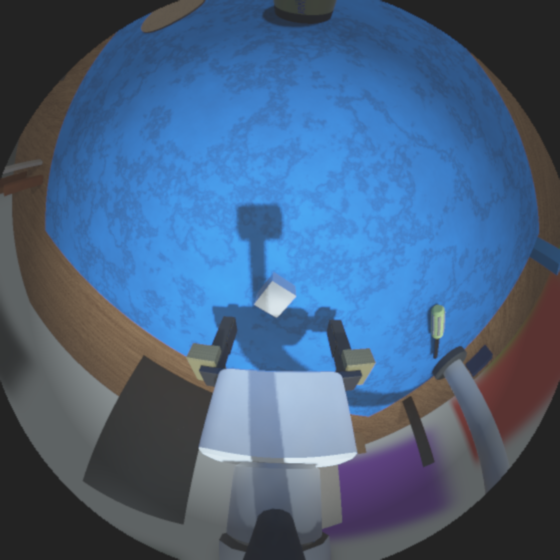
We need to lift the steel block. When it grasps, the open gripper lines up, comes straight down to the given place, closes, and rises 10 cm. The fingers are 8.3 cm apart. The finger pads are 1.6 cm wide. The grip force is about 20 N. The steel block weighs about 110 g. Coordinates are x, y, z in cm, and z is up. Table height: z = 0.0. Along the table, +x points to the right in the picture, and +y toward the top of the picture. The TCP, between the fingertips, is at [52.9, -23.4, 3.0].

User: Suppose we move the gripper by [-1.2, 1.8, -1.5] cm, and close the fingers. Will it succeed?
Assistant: Yes.
